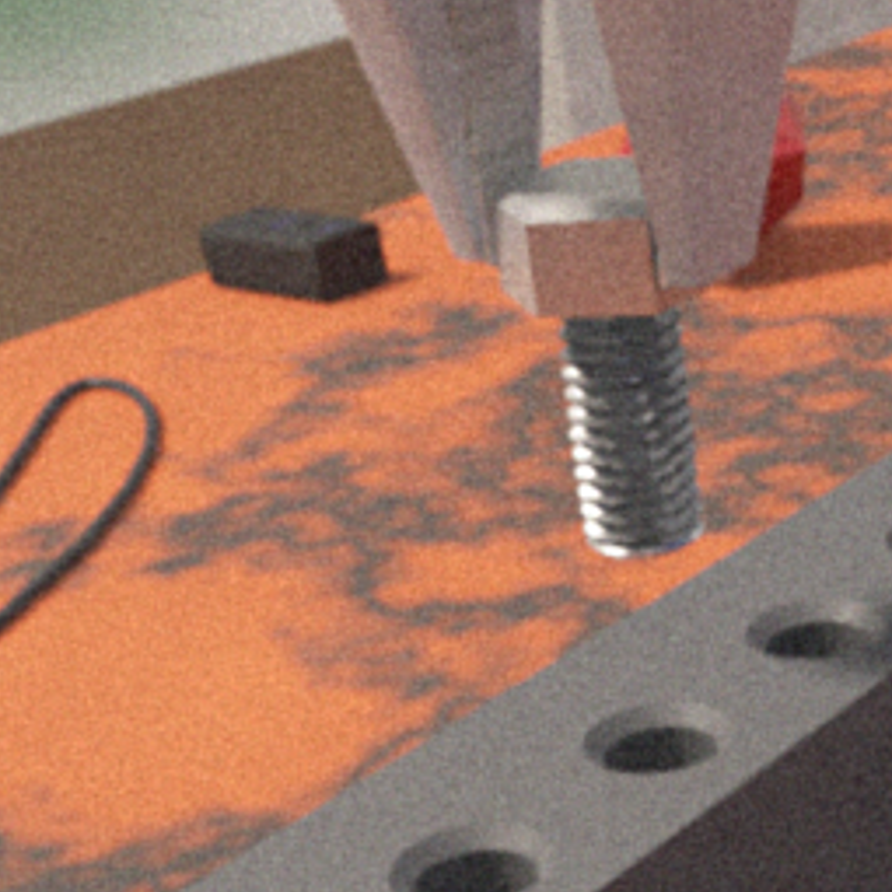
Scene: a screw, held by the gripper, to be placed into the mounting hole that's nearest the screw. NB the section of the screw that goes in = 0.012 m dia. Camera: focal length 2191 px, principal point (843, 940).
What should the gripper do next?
Shift the screw 1.7 mm to the left and 6.8 mm away from the viewer. Then guide it straight in.

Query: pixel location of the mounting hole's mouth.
(658, 736)

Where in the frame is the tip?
(646, 537)

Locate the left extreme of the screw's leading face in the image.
(587, 543)

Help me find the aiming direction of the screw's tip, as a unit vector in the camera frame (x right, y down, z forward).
[0.07, 0.84, 0.54]

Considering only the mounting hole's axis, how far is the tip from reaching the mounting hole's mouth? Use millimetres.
25.5 mm

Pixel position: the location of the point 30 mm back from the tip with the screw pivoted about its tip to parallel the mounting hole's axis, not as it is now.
(602, 229)

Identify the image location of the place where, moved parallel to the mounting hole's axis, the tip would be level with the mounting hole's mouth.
(678, 764)

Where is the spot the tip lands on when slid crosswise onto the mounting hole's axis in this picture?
(625, 513)
